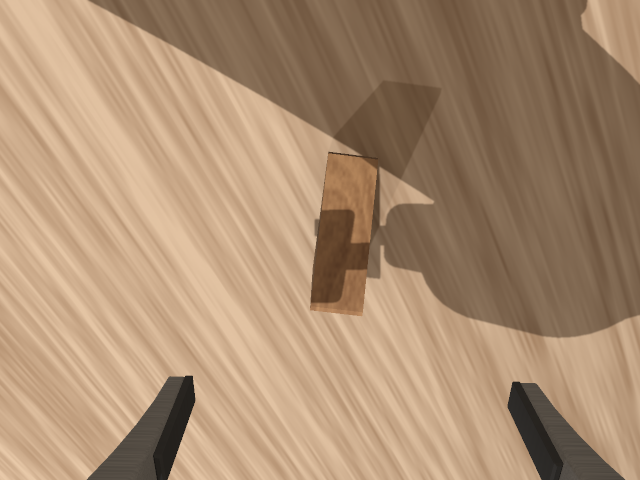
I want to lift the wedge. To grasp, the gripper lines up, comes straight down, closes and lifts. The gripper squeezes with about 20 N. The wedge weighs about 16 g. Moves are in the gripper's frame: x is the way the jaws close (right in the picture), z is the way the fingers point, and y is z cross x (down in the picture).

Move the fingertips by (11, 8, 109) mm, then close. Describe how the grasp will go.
It's held firmly, and lifts cleanly.

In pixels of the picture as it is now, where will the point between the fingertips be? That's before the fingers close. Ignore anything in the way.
(364, 242)

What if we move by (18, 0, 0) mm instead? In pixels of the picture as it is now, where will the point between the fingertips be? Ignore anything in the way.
(424, 391)

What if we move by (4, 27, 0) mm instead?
(363, 469)
